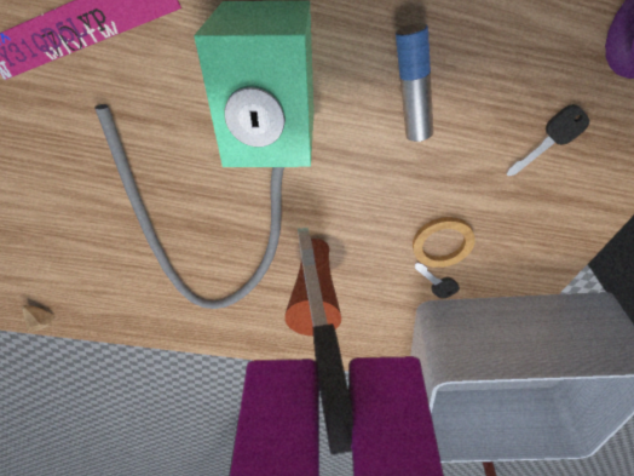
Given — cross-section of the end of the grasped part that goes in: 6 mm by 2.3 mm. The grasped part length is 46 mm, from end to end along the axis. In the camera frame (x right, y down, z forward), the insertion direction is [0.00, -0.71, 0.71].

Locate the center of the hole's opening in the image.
[254, 119]
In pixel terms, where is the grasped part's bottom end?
[302, 230]
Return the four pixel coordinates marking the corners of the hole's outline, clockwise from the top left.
[249, 110], [257, 110], [259, 127], [251, 127]
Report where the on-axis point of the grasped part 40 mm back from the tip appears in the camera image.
[335, 407]
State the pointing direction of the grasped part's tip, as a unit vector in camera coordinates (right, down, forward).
[-0.16, -0.76, 0.63]
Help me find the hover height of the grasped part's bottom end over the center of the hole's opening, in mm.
82 mm
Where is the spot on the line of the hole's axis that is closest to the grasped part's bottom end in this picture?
[209, 267]
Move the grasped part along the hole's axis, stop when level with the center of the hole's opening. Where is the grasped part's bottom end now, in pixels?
[313, 89]
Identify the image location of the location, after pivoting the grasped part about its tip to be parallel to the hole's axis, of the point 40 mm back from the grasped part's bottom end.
[290, 399]
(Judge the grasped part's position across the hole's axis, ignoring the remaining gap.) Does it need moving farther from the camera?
Yes.
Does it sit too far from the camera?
No.
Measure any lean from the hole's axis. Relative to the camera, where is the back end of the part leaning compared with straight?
Away from the camera
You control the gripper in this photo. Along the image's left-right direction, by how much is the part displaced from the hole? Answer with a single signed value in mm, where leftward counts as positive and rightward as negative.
-19 mm
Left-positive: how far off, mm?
-19 mm
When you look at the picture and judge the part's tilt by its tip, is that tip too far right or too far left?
The tip is too far left.
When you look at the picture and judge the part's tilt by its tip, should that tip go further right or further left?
The tip should go further right.
